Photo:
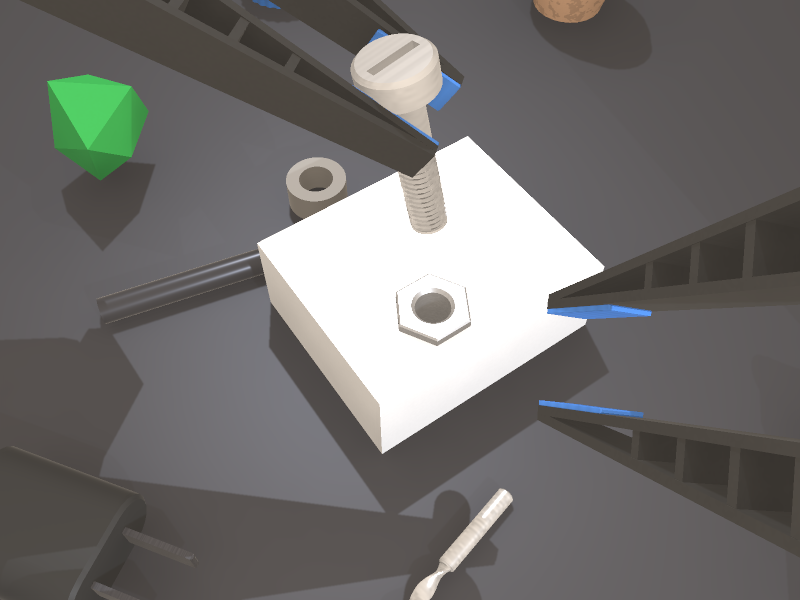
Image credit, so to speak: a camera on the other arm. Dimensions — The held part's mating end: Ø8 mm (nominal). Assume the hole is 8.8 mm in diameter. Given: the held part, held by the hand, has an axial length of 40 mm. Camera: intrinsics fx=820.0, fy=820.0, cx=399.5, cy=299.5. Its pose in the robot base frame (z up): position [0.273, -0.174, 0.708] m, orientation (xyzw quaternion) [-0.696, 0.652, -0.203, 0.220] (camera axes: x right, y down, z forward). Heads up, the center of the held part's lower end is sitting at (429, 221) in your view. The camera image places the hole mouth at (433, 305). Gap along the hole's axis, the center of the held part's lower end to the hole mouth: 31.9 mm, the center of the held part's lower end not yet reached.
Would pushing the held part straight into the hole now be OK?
No. Tilt the held part's tail end 10 degrees right and 3 degrees closer to the camera, pivoting on its tip. Move the held part 1.7 mm right and 0.9 mm farther from the camera. Then guide it straight in.
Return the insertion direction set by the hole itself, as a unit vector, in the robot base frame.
[0.00, 0.00, -1.00]
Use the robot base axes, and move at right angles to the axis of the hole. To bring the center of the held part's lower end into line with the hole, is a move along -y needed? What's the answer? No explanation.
Yes
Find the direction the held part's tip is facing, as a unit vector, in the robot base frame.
[-0.05, -0.18, -0.98]
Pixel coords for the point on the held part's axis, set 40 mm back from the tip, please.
(393, 59)
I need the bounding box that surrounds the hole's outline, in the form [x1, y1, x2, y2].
[414, 290, 451, 320]
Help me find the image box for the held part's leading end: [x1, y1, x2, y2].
[411, 207, 447, 235]
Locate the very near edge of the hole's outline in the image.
(432, 320)
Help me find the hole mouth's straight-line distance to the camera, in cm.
19.6 cm
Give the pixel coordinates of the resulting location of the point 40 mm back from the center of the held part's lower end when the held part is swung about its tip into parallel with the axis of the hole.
(435, 65)
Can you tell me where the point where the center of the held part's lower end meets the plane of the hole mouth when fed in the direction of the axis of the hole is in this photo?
(425, 308)
